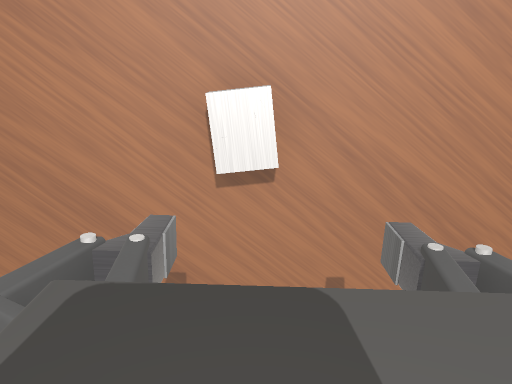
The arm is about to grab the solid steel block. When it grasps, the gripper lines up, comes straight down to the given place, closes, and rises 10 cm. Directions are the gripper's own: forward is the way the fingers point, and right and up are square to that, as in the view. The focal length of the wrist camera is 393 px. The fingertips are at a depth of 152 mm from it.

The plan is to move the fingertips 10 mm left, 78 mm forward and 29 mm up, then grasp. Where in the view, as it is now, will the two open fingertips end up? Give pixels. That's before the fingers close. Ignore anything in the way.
(184, 132) and (328, 137)

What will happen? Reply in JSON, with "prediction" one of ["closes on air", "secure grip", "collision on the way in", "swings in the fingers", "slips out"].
{"prediction": "secure grip"}

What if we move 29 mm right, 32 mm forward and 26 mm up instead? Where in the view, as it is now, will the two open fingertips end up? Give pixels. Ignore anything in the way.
(254, 155) and (433, 161)

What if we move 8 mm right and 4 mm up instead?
(197, 227) and (404, 234)

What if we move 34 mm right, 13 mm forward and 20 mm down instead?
(263, 269) and (447, 274)

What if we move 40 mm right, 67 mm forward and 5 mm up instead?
(274, 181) and (420, 186)

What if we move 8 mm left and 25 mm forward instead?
(170, 213) and (348, 219)

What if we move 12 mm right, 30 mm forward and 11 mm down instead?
(215, 233) and (386, 238)

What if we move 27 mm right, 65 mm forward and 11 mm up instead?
(249, 171) and (398, 176)
